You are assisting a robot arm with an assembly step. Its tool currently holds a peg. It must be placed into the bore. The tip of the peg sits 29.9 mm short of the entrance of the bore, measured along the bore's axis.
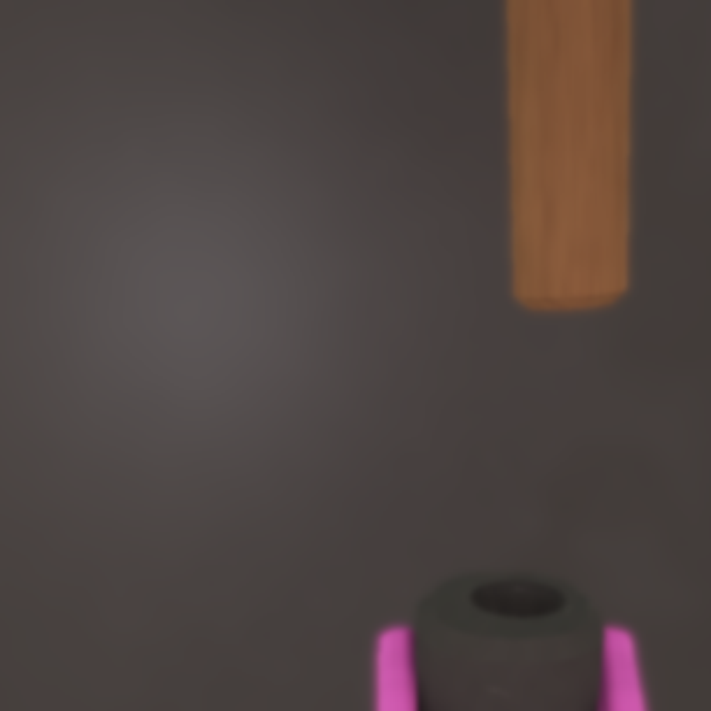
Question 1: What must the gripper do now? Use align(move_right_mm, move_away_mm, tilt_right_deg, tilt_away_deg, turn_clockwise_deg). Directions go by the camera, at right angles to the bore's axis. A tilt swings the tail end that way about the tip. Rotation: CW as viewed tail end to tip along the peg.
align(-3.1, 6.2, 4, -3, 0)

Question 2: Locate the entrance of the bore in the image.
[518, 598]

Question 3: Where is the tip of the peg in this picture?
[569, 305]

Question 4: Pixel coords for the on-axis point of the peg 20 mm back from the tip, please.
[568, 36]

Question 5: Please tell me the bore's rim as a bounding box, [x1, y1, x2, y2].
[470, 580, 566, 617]

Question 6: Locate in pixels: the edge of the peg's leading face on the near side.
[570, 309]

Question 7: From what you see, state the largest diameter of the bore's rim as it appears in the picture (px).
96 px

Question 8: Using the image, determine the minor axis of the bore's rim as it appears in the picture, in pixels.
37 px

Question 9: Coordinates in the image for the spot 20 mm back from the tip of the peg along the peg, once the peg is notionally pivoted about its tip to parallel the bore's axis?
[588, 34]

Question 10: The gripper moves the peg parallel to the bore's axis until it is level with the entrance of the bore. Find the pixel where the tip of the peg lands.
[547, 624]
